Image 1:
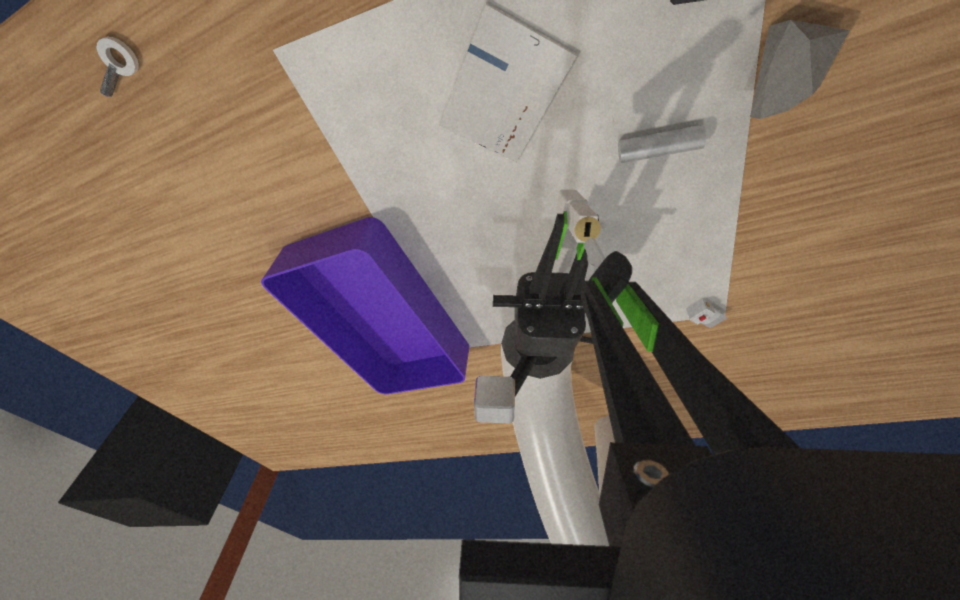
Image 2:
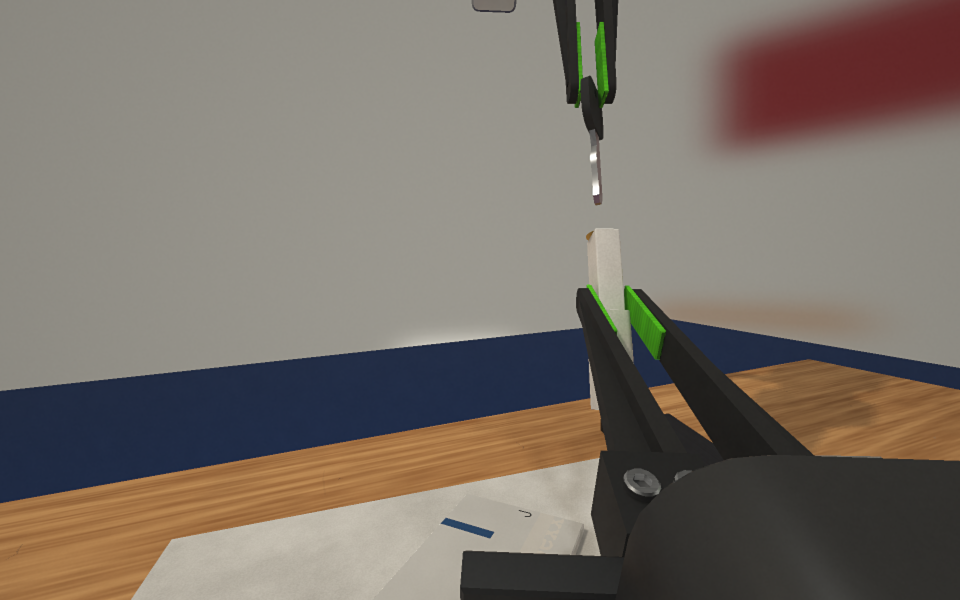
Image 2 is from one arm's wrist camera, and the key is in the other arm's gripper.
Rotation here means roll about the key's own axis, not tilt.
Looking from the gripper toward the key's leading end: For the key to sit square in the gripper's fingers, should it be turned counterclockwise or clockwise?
Counterclockwise
